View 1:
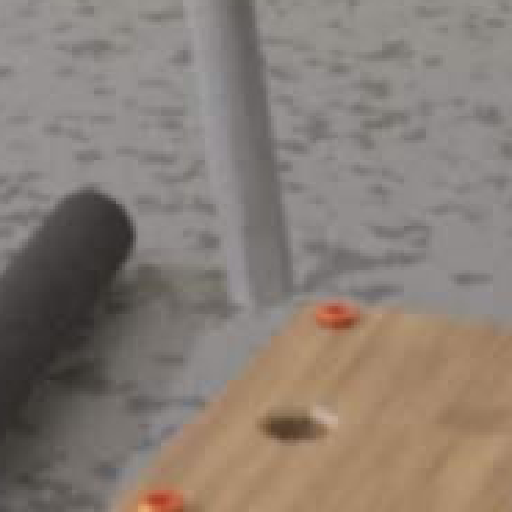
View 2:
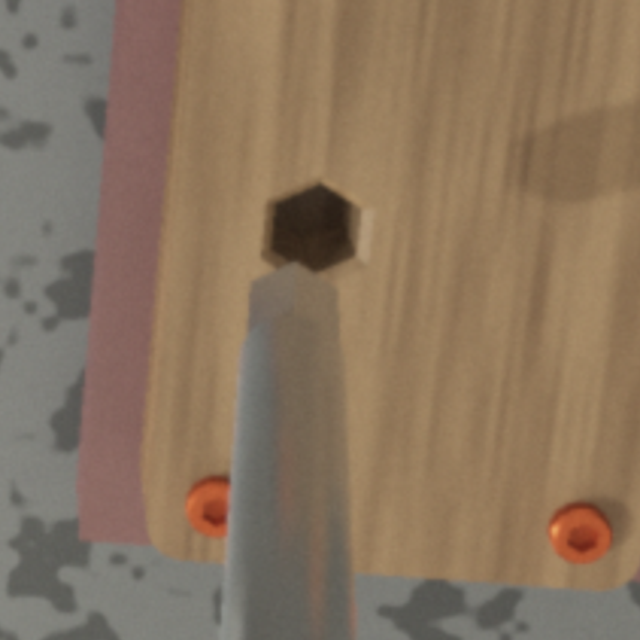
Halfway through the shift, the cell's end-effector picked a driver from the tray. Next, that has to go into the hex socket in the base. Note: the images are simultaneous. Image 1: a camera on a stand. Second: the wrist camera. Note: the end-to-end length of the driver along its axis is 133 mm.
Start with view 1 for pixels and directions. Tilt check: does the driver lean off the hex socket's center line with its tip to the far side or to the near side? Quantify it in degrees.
3° to the near side

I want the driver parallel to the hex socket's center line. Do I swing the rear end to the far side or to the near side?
near side
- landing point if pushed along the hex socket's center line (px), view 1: [266, 418]
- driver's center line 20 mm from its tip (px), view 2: [291, 430]
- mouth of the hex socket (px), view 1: [297, 423]
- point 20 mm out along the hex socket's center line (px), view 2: [355, 341]
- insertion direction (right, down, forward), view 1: [-0.04, 0.91, 0.42]
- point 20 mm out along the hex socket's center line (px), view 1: [296, 263]

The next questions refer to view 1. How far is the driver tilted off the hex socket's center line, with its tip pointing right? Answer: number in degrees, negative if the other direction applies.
7

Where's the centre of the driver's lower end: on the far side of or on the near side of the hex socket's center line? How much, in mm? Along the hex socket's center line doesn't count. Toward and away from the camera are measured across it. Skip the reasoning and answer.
1.6 mm to the far side

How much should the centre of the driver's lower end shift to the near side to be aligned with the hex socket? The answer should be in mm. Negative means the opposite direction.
1.6
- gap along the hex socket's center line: 14.9 mm
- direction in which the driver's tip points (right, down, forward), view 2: [0.17, -0.23, 0.96]
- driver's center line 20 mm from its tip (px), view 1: [238, 129]
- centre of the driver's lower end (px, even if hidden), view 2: [292, 306]
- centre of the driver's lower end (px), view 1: [264, 299]
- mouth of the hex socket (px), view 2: [317, 233]
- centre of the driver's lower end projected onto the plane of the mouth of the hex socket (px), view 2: [269, 228]

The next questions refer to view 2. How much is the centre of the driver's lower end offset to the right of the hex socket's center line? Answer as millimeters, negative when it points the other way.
-3.5

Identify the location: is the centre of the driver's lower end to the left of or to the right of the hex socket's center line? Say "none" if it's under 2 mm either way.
left
